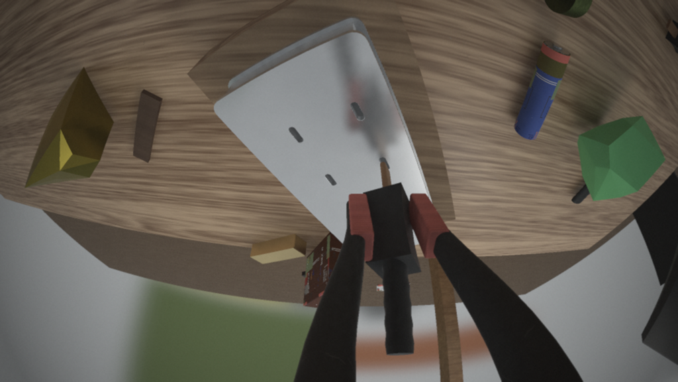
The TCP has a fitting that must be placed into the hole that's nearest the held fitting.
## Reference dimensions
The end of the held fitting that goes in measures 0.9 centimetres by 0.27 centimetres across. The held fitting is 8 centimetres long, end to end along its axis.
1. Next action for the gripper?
It's lined up and straight, so slide it straight in.

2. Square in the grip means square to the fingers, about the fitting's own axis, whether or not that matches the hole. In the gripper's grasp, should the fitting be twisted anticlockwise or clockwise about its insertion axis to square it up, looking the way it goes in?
Clockwise

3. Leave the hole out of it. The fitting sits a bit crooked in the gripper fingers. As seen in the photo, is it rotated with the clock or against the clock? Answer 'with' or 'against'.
against

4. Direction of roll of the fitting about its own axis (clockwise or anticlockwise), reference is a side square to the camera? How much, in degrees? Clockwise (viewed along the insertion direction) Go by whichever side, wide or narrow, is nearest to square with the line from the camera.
13° anticlockwise

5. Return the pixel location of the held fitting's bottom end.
(384, 167)

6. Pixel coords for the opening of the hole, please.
(384, 164)

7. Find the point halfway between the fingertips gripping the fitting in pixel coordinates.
(387, 205)

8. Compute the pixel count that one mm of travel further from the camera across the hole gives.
1.4

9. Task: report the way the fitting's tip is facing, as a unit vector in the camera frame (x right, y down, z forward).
[0.02, -0.79, 0.61]

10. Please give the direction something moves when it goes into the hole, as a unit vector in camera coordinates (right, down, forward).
[0.02, -0.79, 0.61]

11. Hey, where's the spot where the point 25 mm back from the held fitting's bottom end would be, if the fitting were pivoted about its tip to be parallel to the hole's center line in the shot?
(390, 212)

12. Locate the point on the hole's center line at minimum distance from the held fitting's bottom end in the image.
(385, 167)

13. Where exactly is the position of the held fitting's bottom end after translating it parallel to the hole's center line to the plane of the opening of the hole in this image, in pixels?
(384, 163)

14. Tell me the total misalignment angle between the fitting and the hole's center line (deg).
0
